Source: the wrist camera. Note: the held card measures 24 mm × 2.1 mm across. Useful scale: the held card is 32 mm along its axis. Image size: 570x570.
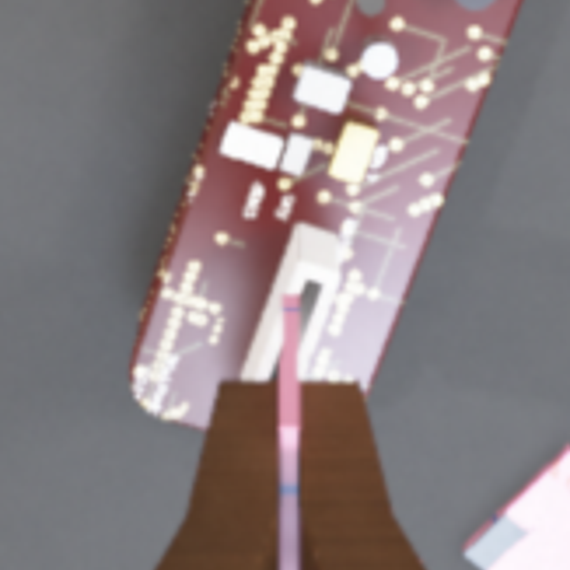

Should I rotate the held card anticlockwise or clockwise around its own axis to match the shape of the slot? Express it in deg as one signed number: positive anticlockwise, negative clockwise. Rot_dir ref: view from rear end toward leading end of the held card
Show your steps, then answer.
Across its leading end, its midline runs from (282, 378) to (299, 377)
Matched to the slot, that would run from (282, 375) to (298, 380)
So it's rolled about 19° anticlockwise
Answer: -19
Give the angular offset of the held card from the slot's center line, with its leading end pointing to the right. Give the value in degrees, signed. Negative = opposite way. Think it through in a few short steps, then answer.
Leading end at (290, 378)
30 mm back along its center line: (289, 516)
If it were straight, that would be at (292, 507)
The difference has a component of 3.0 px to the left
At about 9.27 px/mm, that's 3.0 / 9.27 = 0.3 mm
Its rear end leans asin(0.3 / 30) = 1° that way, so its leading end points to the right
Answer: 1
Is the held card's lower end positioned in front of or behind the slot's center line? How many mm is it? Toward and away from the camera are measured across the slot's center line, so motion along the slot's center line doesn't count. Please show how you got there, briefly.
Leading end at (290, 378), slot at (284, 363)
Gap along the axis ≈ 2.7 mm
Pushed straight in, it lands at (290, 368)
Its miss has a component of 4.6 px away from the viewer
Scale that way ≈ 7.08 px/mm
Offset = 4.6 / 7.08 = 0.6 mm
Answer: behind, 0.6 mm
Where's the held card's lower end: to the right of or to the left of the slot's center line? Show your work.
Leading end at (290, 378), slot at (284, 363)
Gap along the axis ≈ 2.7 mm
Pushed straight in, it lands at (290, 368)
Its miss has a component of 6.1 px to the right
Scale that way ≈ 7.77 px/mm
Offset = 6.1 / 7.77 = 0.8 mm
Answer: right
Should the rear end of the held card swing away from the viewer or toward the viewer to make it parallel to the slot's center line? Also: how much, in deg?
toward, 2°
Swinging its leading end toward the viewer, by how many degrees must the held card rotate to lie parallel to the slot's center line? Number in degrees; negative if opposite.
-2
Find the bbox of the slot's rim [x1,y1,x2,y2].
[244, 276, 325, 447]
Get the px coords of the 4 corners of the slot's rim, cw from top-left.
(306, 276), (325, 282), (263, 447), (244, 442)
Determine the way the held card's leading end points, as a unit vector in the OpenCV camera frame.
[-0.02, -0.30, 0.96]
